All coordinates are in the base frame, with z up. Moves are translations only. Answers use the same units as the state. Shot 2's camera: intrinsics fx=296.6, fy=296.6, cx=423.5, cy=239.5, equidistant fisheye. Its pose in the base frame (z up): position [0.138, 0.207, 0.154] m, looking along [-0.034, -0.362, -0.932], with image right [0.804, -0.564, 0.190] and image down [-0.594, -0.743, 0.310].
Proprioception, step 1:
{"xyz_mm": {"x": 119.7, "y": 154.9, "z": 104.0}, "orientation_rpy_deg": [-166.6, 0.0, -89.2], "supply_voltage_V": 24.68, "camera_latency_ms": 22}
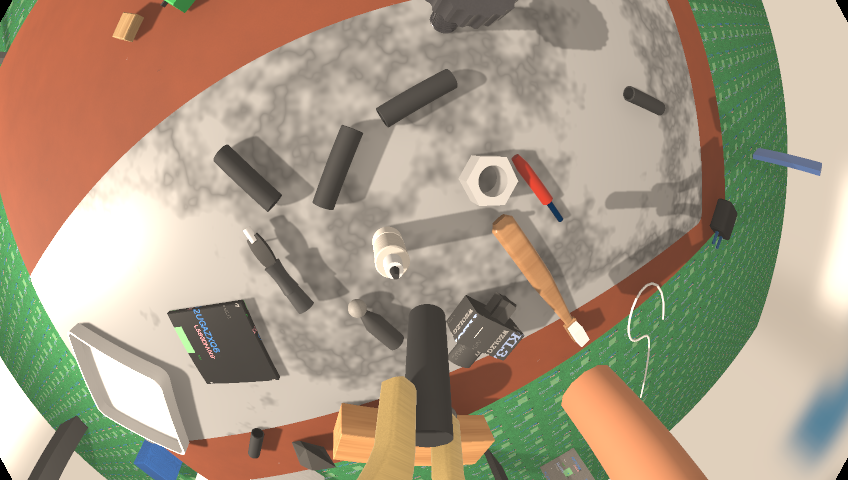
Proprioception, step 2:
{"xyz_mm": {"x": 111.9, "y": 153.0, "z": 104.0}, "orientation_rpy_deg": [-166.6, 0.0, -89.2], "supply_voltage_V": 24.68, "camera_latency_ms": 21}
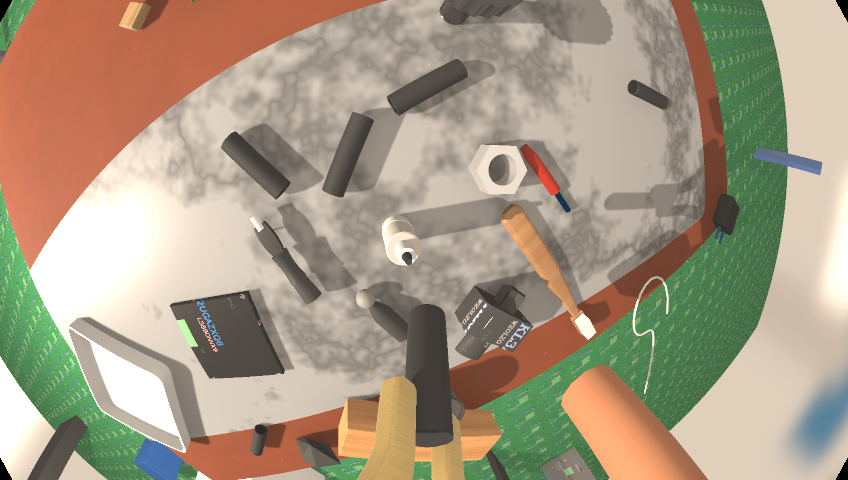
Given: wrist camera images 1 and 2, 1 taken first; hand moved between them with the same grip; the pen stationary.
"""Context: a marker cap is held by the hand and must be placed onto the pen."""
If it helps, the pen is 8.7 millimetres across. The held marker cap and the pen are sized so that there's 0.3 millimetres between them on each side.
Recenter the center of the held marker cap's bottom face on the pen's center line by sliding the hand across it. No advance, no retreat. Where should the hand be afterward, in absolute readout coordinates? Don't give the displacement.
{"x": 114.7, "y": 159.3, "z": 104.0}
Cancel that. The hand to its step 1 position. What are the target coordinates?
{"x": 119.7, "y": 154.9, "z": 104.0}
